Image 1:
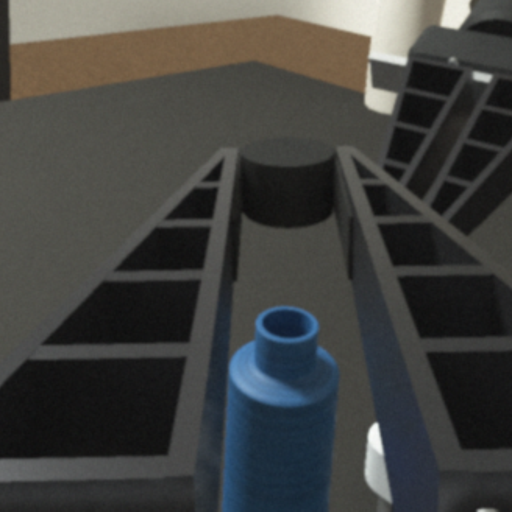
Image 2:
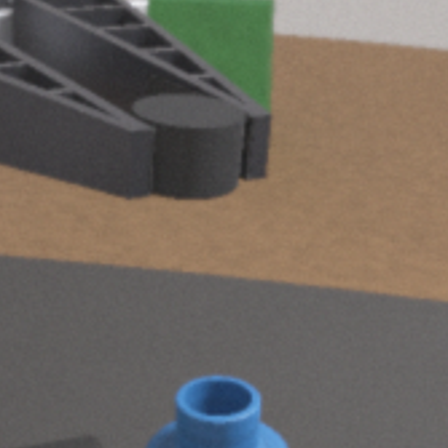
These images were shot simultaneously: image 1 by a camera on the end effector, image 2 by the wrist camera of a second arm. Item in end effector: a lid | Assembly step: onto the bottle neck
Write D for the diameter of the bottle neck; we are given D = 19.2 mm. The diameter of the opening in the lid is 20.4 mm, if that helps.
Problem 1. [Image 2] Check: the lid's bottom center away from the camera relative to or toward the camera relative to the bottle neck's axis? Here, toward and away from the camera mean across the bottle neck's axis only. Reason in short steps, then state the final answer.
Image 2: bottom at (183, 180), bottle neck at (218, 397)
Image 1: bottom at (288, 209), bottle neck at (287, 323)
Let g be the gap along the axis, d the offset away from image 2's camera, and s the offset to the right in image 2
s ≈ -8.2 mm
In image 2 it looks 48.0 mm out along the axis: 0.84 g + 0.54 d + 0.01 s = 48.0
In image 1 it looks 28.4 mm out along the axis: 0.85 g - 0.46 d + 0.27 s = 28.4
Solving: g = 45.7 mm, d = 17.9 mm
Answer: away
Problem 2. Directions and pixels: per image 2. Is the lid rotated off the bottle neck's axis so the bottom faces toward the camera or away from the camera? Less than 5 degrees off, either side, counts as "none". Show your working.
Bottom at (183, 180)
10 mm back along its center line: (186, 138)
If it were straight, that would be at (183, 138)
The difference has a component of 0.1 px away from the camera
At about 1.48 px/mm, that's 0.1 / 1.48 = 0.1 mm
Its tail end leans asin(0.1 / 10) = 1° that way, so its bottom points toward the camera
Answer: none
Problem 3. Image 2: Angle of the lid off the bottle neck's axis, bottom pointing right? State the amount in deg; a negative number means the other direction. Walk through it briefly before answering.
Bottom at (183, 180)
10 mm back along its center line: (186, 138)
If it were straight, that would be at (183, 138)
The difference has a component of 3.3 px right
At about 4.63 px/mm, that's 3.3 / 4.63 = 0.7 mm
Its tail end leans asin(0.7 / 10) = 4° that way, so its bottom points left
Answer: -4
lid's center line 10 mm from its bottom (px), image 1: (287, 174)
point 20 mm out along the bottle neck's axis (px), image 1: (291, 263)
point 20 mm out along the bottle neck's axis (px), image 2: (219, 320)
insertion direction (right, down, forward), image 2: [-0.01, 0.81, 0.58]
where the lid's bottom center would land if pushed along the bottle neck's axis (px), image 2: (183, 357)
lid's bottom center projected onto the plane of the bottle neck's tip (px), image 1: (278, 362)
